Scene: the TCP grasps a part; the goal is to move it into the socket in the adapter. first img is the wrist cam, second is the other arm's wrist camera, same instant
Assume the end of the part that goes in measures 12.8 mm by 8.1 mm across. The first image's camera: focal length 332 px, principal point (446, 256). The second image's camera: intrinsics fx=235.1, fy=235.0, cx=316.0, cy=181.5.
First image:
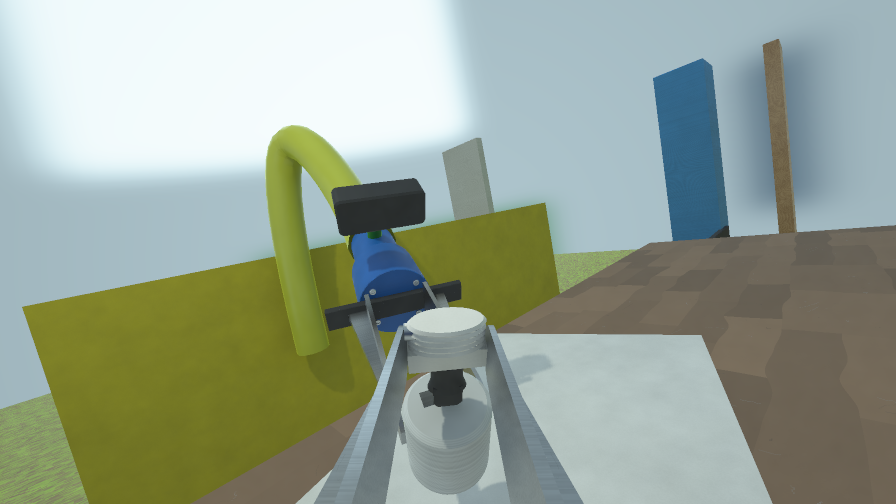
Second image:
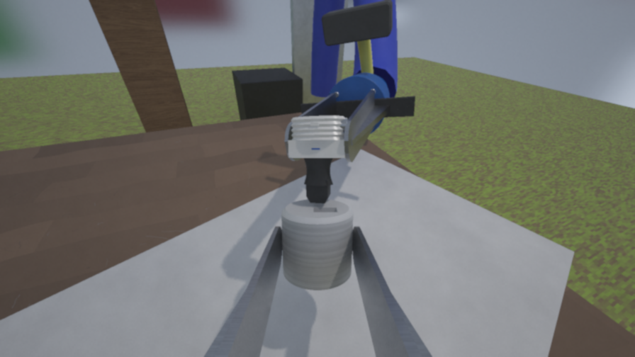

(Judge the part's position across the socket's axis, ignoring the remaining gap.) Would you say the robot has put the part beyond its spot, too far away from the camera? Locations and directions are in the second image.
Yes
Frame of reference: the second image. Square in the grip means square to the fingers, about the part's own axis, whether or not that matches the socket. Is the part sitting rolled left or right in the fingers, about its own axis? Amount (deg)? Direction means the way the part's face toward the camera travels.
6° right
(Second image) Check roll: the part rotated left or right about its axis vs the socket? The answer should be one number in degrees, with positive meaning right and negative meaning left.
-13
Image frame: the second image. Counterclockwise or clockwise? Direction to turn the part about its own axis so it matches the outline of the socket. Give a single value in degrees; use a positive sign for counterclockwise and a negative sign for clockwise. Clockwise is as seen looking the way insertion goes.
13
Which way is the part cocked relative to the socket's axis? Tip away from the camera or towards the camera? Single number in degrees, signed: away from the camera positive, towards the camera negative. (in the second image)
-1
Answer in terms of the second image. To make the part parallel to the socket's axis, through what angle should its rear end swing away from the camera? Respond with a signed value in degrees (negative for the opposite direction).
-1
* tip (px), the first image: (446, 400)
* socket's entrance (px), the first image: (434, 396)
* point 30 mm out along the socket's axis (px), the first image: (432, 349)
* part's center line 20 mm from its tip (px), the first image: (446, 370)
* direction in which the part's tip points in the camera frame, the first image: [0.00, 0.86, 0.51]
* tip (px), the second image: (318, 202)
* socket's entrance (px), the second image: (325, 209)
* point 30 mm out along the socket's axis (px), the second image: (325, 156)
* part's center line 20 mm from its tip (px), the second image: (318, 168)
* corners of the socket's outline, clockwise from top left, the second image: (313, 207), (336, 207), (337, 212), (313, 212)
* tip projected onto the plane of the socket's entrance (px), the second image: (318, 206)
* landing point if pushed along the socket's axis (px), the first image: (447, 404)
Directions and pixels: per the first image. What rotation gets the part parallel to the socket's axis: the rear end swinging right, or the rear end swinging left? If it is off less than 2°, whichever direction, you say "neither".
neither
